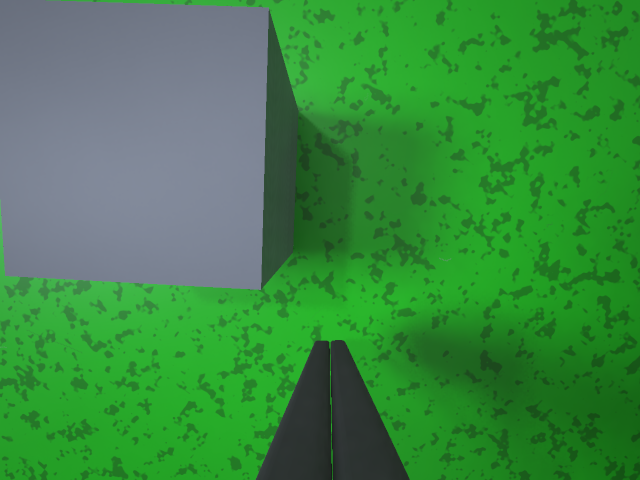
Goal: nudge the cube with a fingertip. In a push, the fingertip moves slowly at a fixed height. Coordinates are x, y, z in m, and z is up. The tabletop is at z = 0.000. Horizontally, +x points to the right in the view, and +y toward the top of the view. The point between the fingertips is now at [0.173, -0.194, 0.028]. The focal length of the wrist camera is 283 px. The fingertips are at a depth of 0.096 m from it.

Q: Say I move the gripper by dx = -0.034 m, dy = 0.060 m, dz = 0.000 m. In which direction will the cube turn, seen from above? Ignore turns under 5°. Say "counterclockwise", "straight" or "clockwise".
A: counterclockwise

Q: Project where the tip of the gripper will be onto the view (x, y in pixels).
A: [225, 183]

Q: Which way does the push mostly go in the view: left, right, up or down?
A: up

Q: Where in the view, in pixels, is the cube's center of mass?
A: [193, 169]

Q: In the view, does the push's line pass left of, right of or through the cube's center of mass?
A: Right of it

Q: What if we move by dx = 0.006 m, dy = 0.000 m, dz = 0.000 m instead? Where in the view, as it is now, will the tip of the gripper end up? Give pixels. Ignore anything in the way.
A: [348, 361]

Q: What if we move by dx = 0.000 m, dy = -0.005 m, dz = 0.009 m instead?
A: [330, 390]
